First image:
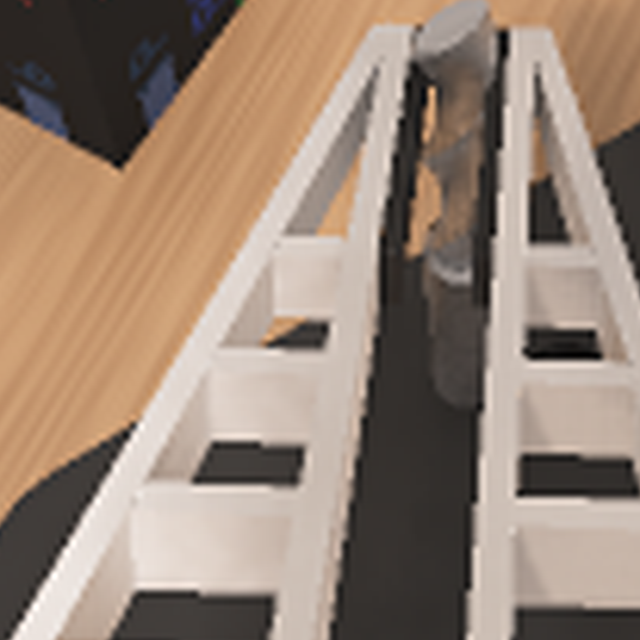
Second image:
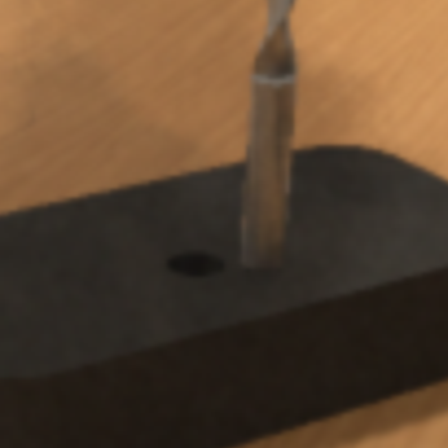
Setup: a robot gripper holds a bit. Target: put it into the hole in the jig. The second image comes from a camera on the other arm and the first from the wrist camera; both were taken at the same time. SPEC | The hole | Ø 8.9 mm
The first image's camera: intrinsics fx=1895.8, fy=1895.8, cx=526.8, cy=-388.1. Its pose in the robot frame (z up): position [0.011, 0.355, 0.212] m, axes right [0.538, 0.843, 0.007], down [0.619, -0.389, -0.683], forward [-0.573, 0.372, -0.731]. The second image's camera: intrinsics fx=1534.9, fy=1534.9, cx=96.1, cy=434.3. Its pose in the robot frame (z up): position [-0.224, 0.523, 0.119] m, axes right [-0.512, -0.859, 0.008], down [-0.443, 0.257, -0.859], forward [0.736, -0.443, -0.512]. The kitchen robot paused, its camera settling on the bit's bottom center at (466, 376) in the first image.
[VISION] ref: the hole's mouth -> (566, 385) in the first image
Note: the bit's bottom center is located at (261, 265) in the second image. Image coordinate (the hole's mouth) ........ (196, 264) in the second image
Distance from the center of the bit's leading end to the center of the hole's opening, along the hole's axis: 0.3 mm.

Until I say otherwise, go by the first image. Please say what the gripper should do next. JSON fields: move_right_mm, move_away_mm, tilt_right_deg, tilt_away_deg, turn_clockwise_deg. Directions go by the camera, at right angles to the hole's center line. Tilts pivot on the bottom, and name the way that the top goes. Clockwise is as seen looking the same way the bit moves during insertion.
{"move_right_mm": 10.0, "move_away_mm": -0.8, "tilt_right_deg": 0, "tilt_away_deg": 0, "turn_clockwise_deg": 0}
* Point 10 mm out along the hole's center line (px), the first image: (568, 345)
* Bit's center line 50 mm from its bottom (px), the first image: (456, 135)
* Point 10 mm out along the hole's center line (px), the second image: (198, 203)
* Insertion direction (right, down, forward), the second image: [-0.01, 0.86, 0.51]
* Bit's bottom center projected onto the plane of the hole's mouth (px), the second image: (261, 267)
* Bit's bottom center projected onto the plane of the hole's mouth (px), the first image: (466, 377)
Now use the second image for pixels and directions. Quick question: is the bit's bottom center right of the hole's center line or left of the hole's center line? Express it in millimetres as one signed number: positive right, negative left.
10.0
